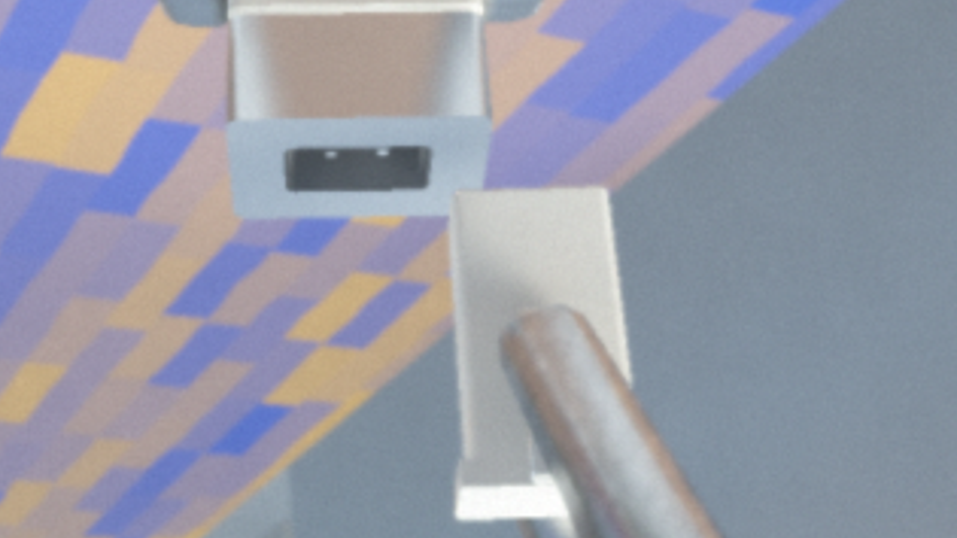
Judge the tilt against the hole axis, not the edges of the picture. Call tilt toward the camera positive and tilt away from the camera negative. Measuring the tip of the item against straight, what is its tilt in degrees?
+3°
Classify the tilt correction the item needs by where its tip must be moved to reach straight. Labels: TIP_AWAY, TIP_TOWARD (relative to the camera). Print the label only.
TIP_AWAY
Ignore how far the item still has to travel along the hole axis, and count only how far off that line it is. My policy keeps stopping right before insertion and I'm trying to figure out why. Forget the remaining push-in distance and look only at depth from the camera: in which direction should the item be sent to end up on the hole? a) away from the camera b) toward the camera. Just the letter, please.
a
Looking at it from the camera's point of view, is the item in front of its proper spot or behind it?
front
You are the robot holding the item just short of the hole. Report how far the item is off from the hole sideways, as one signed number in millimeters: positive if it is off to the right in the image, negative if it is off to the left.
+12.8 mm
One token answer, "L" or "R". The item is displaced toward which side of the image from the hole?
R
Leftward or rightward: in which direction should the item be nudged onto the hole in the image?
Leftward
